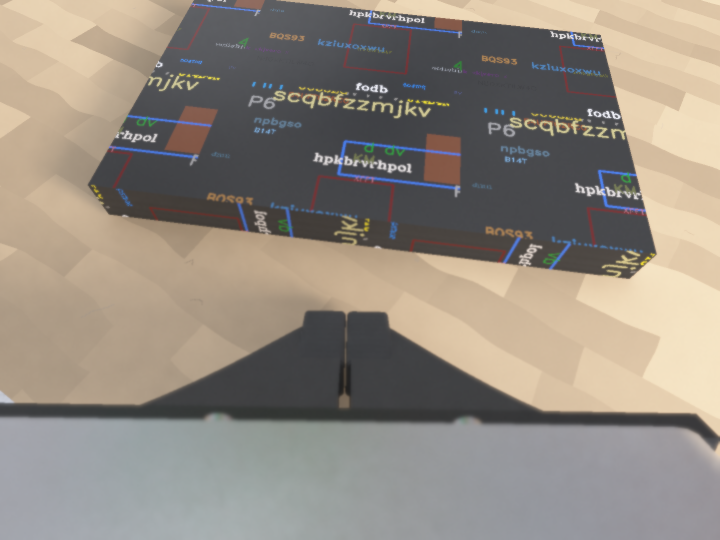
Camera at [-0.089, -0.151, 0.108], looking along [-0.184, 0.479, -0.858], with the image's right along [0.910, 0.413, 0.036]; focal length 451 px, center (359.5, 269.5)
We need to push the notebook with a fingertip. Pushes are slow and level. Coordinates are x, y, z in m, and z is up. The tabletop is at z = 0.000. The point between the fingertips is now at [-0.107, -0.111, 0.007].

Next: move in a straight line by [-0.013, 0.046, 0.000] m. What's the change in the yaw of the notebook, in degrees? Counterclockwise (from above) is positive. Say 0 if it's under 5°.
0

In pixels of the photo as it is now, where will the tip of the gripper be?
[371, 180]

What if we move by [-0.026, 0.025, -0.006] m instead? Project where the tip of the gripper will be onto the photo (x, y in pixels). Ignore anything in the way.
[301, 230]

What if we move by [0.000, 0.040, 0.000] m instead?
[406, 209]

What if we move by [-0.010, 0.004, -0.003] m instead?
[317, 301]

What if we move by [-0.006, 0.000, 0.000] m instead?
[322, 316]
